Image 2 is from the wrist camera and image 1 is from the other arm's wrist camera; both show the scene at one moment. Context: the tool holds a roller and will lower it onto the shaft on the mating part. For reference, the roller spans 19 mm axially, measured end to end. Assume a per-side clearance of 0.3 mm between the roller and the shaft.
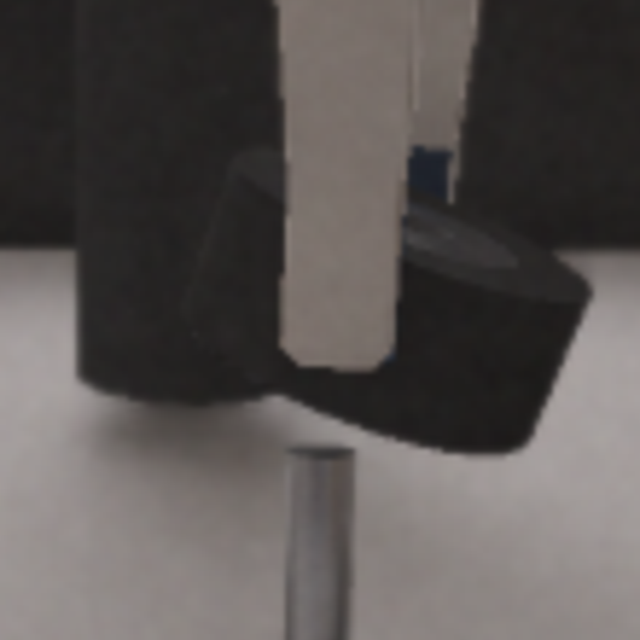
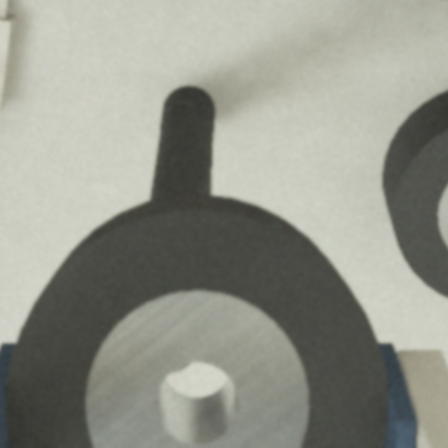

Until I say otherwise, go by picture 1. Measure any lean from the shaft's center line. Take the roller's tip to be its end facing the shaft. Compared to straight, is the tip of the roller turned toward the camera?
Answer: No
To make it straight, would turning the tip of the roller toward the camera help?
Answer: Yes
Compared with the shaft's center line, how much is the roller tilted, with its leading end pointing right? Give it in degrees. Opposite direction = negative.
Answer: -19.1
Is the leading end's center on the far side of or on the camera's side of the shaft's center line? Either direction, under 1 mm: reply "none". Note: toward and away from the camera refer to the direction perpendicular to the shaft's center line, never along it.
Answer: camera's side
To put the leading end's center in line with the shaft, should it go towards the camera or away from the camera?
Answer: away
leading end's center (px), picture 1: (356, 376)
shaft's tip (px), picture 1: (321, 451)
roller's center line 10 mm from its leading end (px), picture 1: (386, 297)
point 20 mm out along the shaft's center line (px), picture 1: (325, 284)
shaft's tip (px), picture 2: (166, 347)
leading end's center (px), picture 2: (196, 361)
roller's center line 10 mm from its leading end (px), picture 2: (196, 382)
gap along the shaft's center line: 10 mm
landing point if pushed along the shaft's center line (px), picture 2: (198, 319)
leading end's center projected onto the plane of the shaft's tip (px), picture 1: (353, 460)
